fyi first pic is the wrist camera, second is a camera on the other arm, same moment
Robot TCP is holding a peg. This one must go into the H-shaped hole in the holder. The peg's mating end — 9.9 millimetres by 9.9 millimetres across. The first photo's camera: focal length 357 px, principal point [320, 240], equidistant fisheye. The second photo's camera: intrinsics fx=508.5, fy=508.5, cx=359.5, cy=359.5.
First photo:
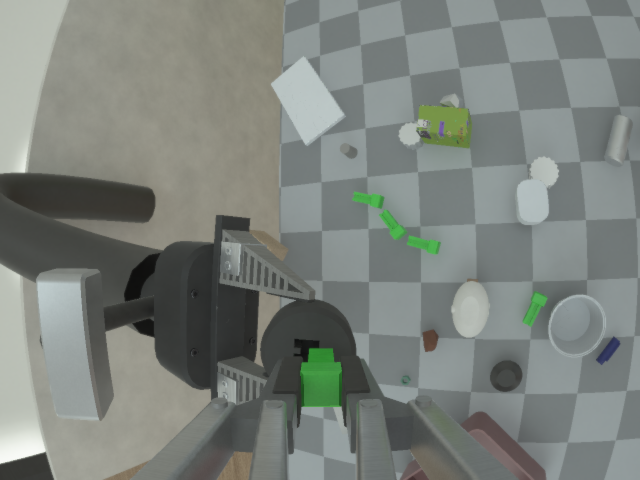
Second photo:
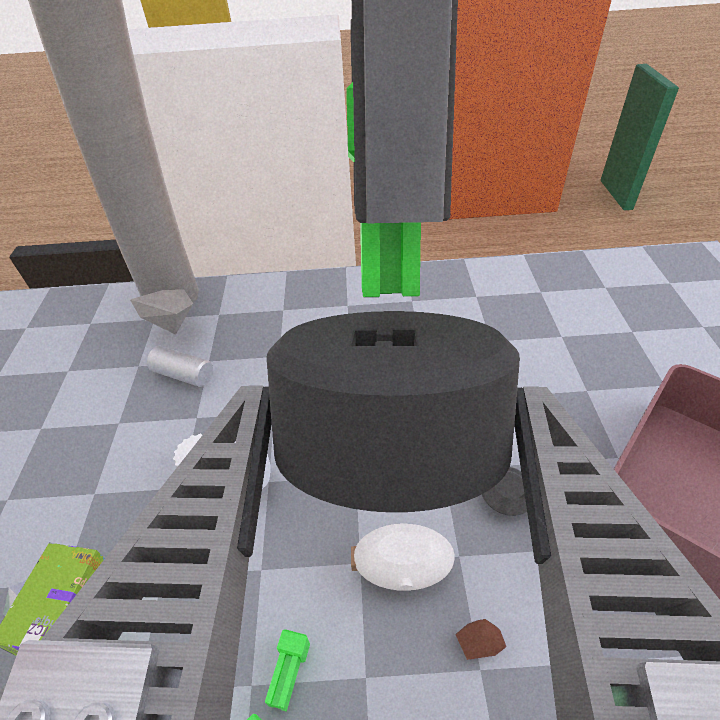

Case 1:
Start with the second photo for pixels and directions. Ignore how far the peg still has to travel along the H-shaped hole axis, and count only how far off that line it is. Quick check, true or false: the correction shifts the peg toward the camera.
True

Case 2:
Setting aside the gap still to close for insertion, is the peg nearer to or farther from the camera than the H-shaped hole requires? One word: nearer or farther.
farther

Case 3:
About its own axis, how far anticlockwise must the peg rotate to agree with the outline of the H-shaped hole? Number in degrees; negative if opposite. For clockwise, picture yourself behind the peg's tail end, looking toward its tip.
-5

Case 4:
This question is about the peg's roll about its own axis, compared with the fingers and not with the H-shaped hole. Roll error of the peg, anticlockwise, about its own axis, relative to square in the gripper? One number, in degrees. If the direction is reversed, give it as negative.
0

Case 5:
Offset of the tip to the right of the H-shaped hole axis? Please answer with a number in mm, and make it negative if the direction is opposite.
0.9

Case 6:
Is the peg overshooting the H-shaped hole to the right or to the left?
right
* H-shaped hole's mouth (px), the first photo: [306, 351]
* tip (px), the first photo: [321, 359]
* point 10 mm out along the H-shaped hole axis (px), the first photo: [305, 358]
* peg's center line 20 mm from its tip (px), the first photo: [321, 376]
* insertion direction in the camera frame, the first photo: [0.00, 0.00, 1.00]
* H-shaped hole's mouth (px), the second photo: [384, 336]
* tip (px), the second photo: [389, 292]
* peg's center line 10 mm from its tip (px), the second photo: [389, 236]
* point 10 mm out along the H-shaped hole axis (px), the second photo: [383, 279]
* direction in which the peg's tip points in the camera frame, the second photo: [0.02, 0.95, 0.31]
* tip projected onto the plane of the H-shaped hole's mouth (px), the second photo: [389, 327]
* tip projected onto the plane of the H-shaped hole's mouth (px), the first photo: [321, 354]

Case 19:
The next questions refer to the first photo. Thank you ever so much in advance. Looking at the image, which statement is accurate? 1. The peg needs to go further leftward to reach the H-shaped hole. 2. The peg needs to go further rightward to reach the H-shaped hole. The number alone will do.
1

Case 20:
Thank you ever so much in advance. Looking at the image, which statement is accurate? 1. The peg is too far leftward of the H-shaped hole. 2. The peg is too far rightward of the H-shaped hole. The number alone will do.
2
